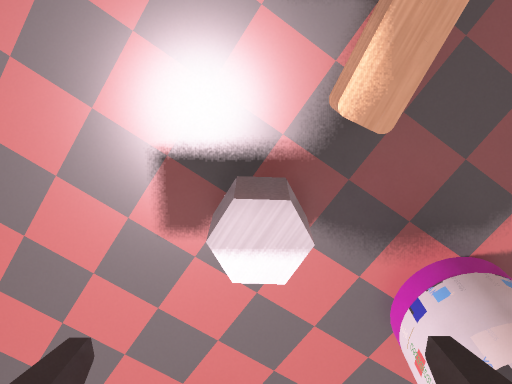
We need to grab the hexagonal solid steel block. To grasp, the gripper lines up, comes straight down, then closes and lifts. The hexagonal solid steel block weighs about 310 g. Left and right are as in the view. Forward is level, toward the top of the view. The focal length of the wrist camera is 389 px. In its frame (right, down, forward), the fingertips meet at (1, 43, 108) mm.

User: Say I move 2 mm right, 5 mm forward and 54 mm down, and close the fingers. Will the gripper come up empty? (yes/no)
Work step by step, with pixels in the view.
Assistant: Open fingertips: (149, 240) and (379, 239)
Their height above the table: 34 mm
Way in: clear.
Between the pads: nothing. They close 5 mm short of it.
Answer: yes

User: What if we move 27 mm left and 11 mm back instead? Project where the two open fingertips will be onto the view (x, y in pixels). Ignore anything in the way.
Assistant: (6, 376) and (327, 375)

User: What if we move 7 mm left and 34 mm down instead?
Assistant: (110, 277) and (367, 276)
